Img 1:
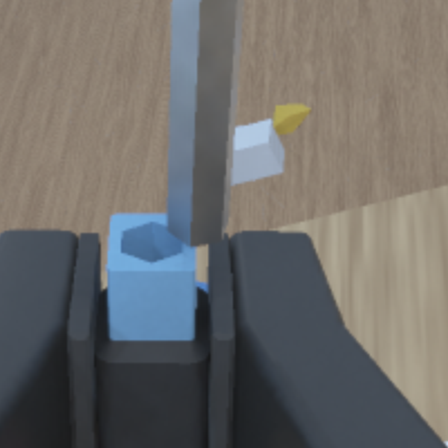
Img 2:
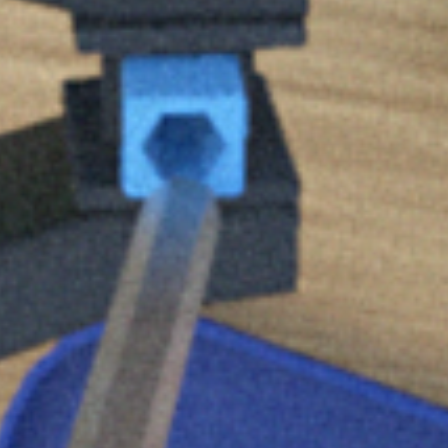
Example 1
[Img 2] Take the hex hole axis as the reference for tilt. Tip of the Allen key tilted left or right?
Right
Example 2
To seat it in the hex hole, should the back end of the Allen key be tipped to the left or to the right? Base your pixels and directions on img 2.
right
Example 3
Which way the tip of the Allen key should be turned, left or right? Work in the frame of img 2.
It should be turned to the left.
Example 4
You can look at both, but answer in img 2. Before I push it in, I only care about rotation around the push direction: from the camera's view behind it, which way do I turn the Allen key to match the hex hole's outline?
Counterclockwise
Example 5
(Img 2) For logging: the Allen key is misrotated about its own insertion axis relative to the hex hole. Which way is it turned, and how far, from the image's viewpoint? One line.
clockwise 15 degrees
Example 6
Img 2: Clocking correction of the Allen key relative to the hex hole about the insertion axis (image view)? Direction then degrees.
CCW 15 deg
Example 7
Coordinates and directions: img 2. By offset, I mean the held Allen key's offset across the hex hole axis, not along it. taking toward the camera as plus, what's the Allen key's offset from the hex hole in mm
-4.3 mm
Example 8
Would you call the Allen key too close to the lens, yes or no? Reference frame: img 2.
No
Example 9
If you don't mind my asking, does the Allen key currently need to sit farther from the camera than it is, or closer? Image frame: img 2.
closer
